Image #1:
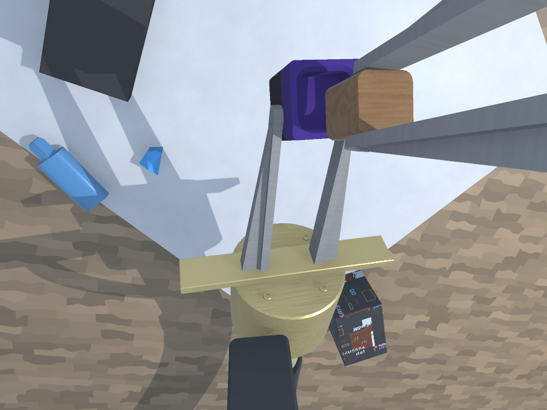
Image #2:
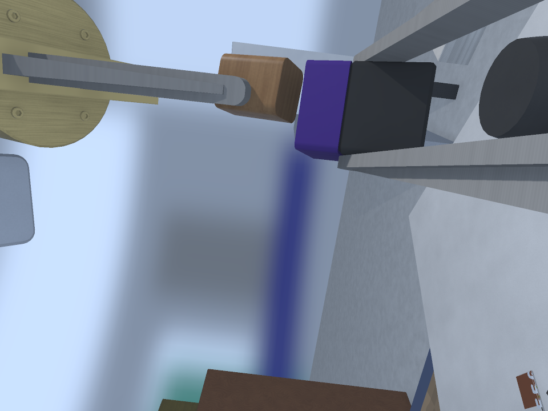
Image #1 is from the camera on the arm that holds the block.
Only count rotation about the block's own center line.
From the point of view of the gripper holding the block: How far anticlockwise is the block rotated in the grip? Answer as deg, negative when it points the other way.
9
